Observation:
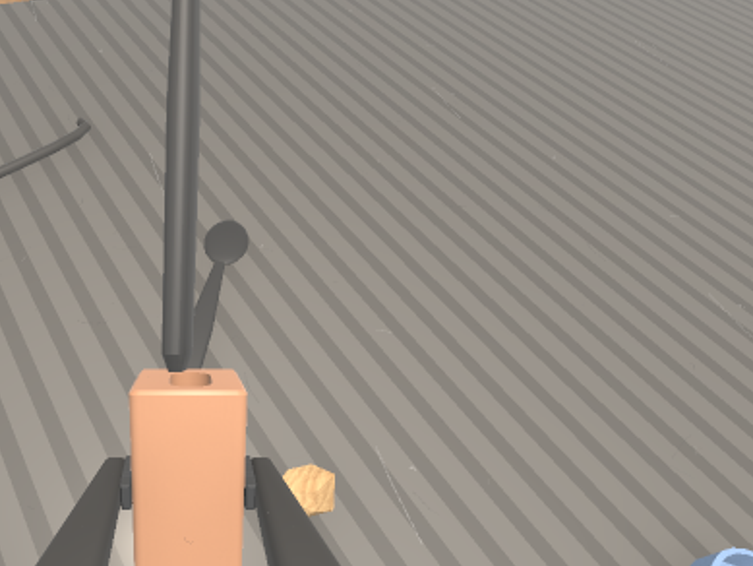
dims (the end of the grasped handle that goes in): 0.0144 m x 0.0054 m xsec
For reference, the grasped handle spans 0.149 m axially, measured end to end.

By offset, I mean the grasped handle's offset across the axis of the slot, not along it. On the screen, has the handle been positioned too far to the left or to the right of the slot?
It has been positioned too far to the left.
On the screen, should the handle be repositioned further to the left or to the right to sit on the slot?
It should be repositioned further to the right.
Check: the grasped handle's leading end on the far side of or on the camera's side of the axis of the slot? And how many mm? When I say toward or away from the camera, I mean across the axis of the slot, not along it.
Hard to tell from this view: somewhere between 8.0 mm to the camera's side and 3.0 mm to the far side. A closer look or another angle would help.
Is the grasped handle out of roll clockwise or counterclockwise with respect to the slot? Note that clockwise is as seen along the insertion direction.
Clockwise
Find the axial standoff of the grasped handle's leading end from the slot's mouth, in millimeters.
2.9 mm
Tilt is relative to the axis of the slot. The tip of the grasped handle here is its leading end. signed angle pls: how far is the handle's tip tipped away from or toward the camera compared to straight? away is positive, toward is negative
-4.5°
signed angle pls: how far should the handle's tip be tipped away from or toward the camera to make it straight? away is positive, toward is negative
+4.5°
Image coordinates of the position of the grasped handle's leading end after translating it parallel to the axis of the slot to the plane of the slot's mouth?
(177, 382)
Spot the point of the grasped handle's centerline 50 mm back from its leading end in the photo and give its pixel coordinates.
(183, 134)
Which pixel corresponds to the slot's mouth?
(190, 379)
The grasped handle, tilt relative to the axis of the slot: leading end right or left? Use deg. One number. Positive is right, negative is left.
-1.7
